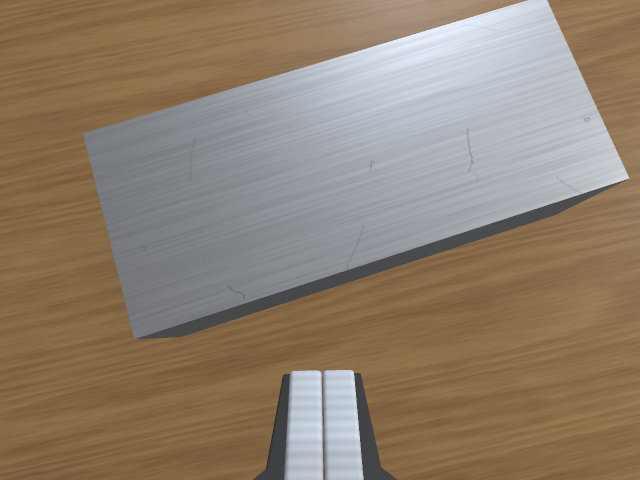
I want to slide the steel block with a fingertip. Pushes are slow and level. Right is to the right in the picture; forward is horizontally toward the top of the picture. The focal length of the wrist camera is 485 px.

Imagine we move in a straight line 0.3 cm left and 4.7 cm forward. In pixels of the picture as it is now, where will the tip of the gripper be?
(310, 201)

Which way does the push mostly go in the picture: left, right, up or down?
up

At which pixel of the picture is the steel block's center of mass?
(349, 179)

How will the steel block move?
It slides, and turns clockwise by about 20° (seen from above).
